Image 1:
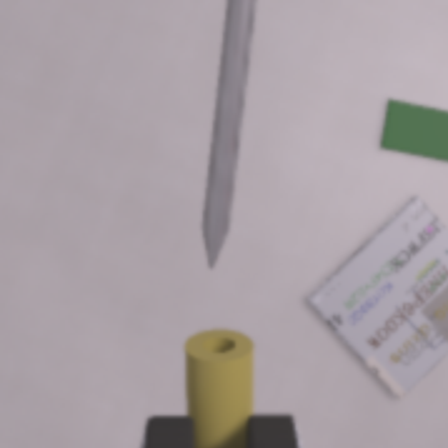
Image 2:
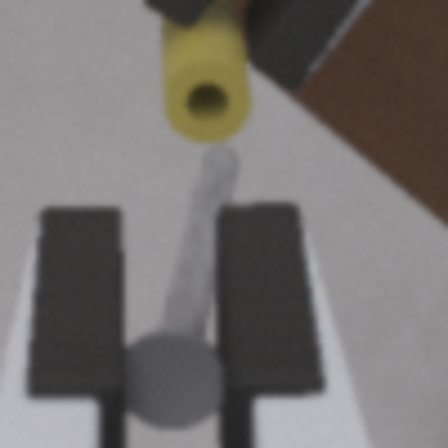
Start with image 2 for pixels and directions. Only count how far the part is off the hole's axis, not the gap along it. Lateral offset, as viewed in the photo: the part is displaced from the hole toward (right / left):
Right
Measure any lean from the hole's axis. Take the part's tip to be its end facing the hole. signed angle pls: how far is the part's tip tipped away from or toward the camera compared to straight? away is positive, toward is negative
+2.7°
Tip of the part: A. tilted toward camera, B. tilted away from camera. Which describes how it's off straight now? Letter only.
B
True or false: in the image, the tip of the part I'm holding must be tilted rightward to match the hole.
False
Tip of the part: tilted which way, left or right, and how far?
6.6° to the right
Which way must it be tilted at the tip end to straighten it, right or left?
left
